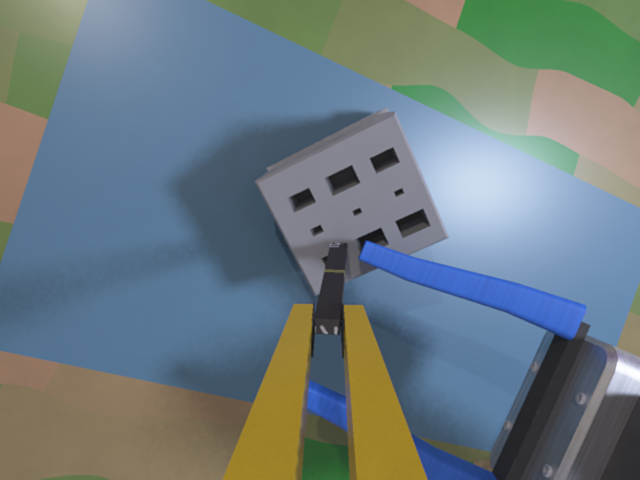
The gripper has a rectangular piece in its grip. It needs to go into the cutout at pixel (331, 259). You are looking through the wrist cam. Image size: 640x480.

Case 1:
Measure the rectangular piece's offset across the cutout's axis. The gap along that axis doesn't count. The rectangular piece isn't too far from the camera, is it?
No, it isn't.
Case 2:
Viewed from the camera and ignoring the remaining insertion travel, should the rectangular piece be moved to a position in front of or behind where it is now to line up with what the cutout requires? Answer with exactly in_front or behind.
behind
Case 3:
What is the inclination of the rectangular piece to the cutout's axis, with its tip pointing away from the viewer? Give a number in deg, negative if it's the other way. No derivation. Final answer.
-1
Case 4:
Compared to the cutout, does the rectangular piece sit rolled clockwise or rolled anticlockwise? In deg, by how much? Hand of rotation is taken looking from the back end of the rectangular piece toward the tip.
27 deg clockwise
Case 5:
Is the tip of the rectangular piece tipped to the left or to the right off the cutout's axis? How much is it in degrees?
2 deg right
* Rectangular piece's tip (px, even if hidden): [338, 247]
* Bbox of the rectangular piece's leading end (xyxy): [331, 243, 346, 252]
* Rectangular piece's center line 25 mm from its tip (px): [336, 264]
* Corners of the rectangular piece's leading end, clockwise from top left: [331, 243], [346, 243], [346, 252], [331, 251]
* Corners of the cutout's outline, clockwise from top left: [321, 258], [336, 251], [341, 261], [326, 268]
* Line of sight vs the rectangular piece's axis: 18 deg
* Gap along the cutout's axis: 0.3 mm
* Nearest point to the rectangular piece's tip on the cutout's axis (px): [331, 260]
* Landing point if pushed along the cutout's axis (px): [338, 247]
